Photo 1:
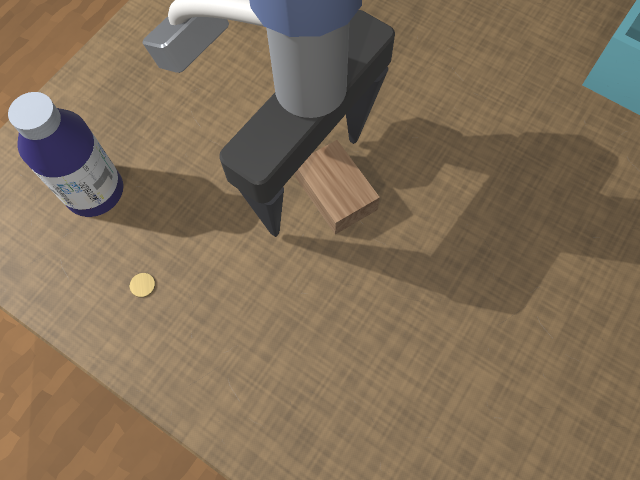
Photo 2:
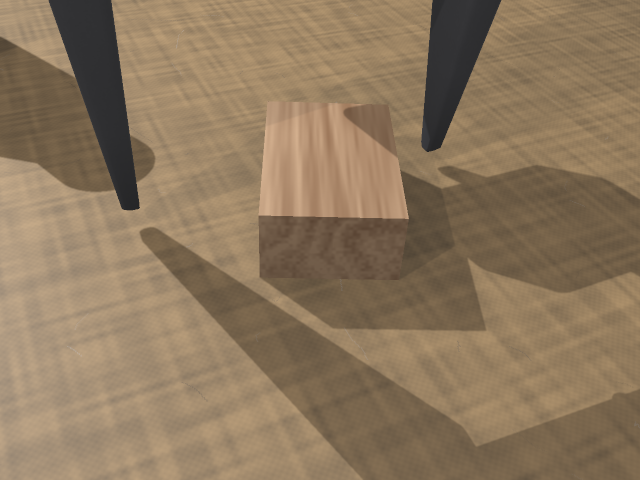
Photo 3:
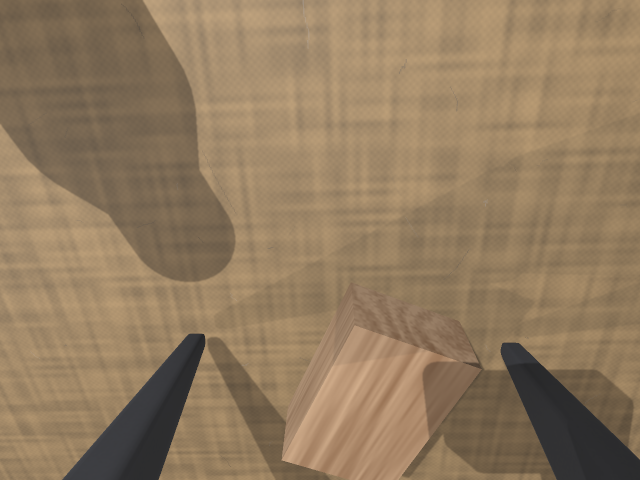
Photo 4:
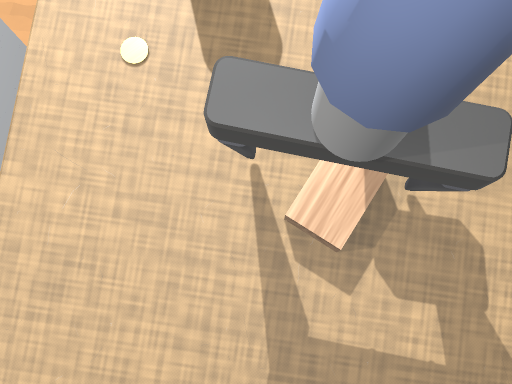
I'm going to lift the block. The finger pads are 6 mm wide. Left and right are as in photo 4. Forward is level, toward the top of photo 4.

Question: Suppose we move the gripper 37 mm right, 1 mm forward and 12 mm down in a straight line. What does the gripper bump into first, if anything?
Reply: The table
